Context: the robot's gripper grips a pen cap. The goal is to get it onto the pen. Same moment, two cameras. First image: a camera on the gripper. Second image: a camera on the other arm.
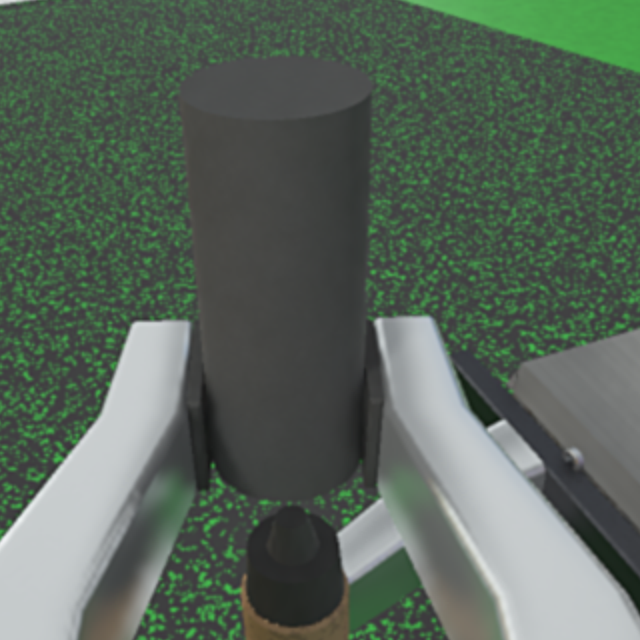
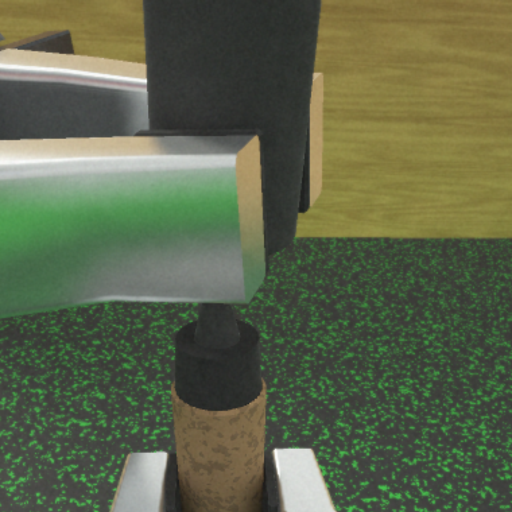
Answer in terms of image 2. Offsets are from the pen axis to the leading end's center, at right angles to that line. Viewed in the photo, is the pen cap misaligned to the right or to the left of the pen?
Right
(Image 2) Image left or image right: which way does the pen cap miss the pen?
Image right
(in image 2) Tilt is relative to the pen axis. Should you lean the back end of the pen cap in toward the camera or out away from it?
away
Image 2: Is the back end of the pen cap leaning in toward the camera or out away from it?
toward
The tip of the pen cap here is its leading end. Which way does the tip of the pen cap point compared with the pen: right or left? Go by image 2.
Left
